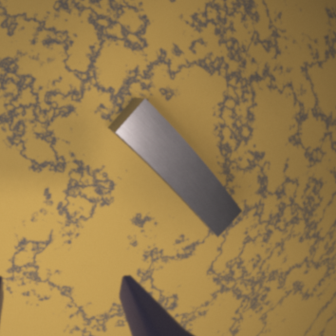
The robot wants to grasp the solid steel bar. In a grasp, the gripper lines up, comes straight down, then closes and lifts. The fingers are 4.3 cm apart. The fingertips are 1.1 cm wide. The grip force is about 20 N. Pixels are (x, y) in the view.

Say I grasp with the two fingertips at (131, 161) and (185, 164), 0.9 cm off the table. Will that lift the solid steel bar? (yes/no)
no
